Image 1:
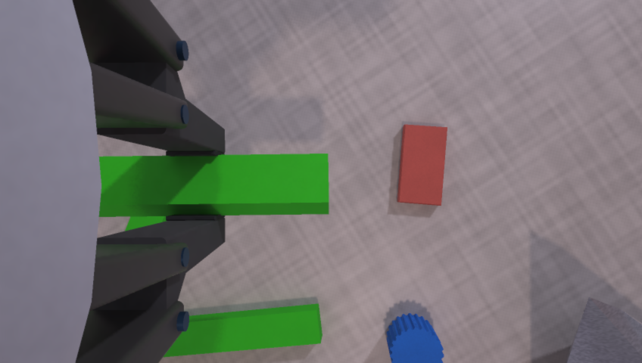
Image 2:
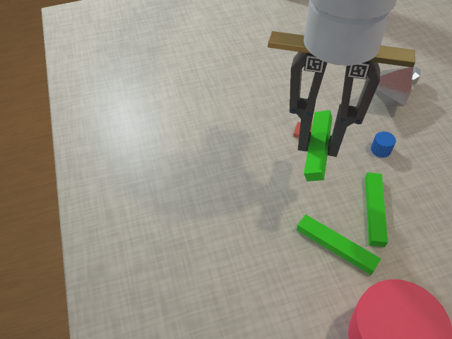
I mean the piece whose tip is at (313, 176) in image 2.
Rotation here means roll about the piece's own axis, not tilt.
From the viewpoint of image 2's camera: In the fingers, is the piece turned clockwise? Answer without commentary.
No

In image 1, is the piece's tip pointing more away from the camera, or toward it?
Away

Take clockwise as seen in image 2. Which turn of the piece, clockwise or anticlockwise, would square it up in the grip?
Clockwise

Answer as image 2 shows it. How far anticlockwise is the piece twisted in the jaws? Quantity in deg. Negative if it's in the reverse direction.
+23
